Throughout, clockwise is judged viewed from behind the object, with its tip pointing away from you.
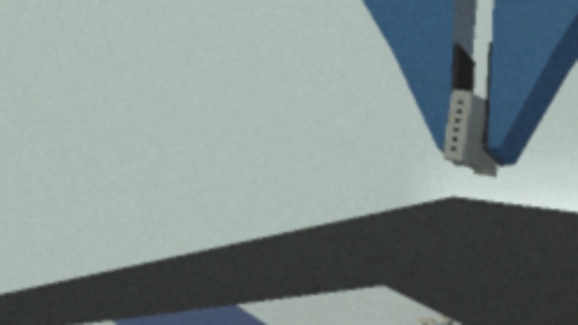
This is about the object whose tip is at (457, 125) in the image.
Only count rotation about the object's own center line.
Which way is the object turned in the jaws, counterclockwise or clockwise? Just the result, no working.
Counterclockwise
